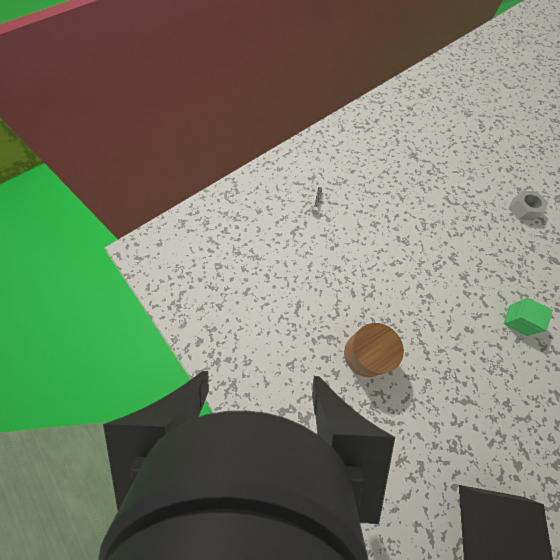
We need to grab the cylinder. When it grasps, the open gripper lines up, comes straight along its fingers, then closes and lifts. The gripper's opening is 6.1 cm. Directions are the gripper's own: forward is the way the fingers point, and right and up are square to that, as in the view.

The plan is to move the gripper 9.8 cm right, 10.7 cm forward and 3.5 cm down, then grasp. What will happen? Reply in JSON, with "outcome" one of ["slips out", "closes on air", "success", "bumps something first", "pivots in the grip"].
{"outcome": "success"}

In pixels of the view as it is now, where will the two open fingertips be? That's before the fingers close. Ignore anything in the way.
(338, 347) and (401, 350)

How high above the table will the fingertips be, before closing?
2.0 cm
